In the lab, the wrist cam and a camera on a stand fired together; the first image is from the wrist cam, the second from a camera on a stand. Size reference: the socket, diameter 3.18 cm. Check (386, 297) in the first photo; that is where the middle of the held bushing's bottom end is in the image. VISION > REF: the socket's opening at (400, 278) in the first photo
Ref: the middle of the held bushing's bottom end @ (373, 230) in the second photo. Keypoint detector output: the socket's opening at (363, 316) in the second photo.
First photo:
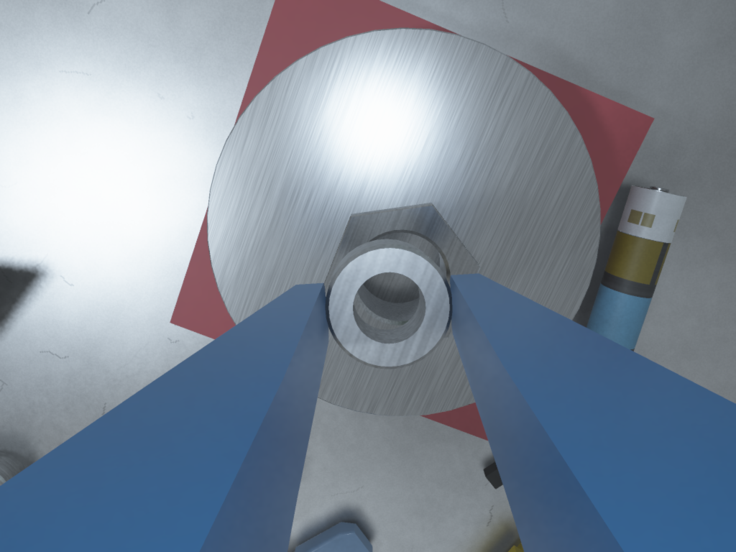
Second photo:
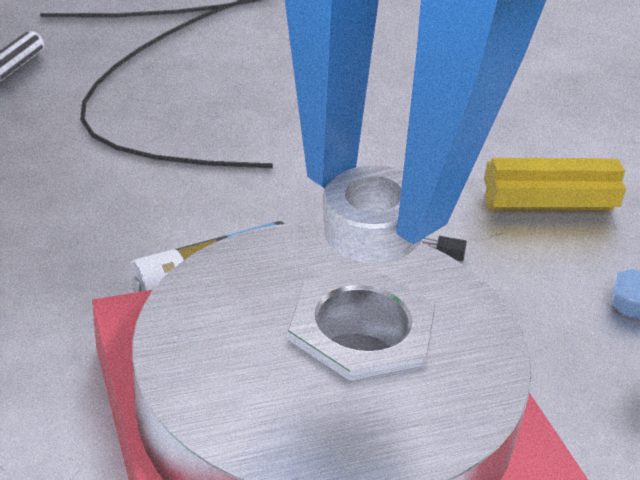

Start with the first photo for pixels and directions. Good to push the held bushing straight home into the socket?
No. Swing the held bushing's tail end 6° toward the bottom of the picture, pivoting on its leading end. Shift the held bushing 0.56 cm to the right and 0.64 cm toward the bottom of the picture. Then guide it straight in.
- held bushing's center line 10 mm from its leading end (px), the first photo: (388, 304)
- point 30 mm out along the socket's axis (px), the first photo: (404, 304)
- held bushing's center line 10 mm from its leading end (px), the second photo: (373, 205)
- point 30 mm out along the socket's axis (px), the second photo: (372, 248)
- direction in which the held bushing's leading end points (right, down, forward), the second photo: [0.03, 0.77, 0.64]
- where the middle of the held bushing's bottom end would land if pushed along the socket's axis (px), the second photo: (360, 333)
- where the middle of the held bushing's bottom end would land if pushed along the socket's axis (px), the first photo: (384, 260)
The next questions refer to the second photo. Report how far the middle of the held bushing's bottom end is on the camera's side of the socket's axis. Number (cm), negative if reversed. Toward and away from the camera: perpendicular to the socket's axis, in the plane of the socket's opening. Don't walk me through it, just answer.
+0.86
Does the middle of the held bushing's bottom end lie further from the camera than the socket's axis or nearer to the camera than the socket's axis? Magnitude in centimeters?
0.86 cm nearer
